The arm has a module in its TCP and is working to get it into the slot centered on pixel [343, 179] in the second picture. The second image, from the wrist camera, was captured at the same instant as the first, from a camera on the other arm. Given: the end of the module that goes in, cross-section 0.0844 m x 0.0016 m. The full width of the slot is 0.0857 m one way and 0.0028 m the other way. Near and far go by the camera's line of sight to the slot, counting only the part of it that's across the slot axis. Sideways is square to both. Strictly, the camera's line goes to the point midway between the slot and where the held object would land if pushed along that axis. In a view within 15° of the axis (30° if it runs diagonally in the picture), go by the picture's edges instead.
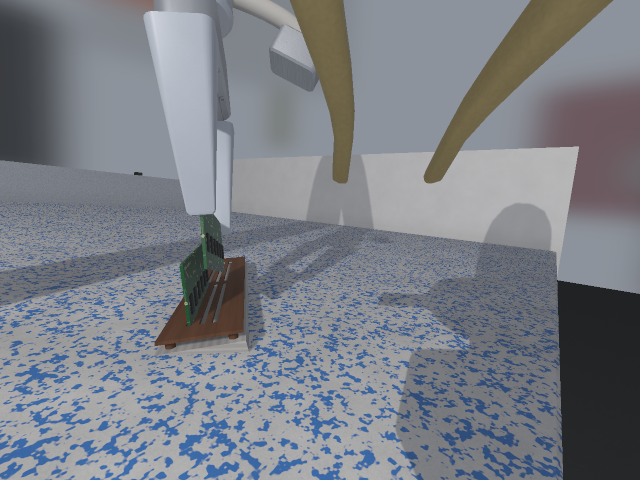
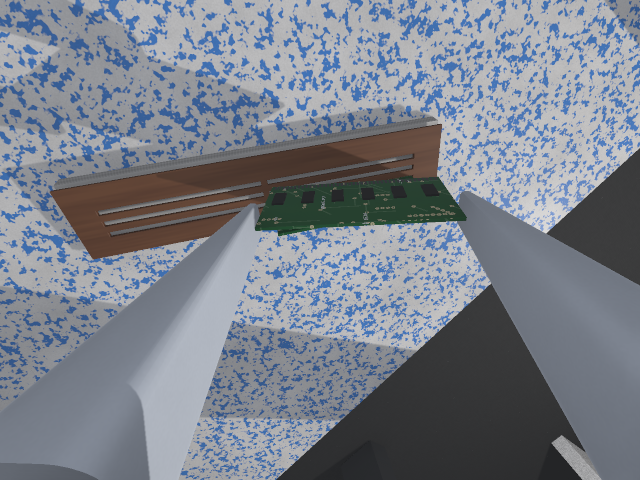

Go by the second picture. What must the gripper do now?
Tilt the module's back end 14° right, pivoting on its leading end. Move the module 5.9 mm down in the image. Then push it straight in.
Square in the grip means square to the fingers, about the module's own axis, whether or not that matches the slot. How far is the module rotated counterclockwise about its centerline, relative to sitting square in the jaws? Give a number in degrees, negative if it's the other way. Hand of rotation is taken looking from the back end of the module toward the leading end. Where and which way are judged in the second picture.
0
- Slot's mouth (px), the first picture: (210, 299)
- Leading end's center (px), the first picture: (216, 270)
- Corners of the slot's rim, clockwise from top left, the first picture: (214, 283), (218, 282), (204, 322), (199, 323)
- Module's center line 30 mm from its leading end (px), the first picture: (212, 227)
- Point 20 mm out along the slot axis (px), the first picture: (207, 270)
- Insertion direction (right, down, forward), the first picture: [0.06, 0.99, 0.15]
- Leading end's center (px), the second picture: (353, 183)
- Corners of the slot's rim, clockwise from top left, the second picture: (270, 191), (412, 164), (411, 169), (271, 195)
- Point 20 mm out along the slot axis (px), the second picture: (353, 194)
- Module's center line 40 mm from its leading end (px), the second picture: (357, 224)
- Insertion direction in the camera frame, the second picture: [-0.19, -0.50, 0.84]
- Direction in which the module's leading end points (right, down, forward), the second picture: [0.06, -0.53, 0.84]
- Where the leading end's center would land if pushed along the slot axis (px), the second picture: (343, 170)
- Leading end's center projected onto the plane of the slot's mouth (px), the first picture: (219, 298)
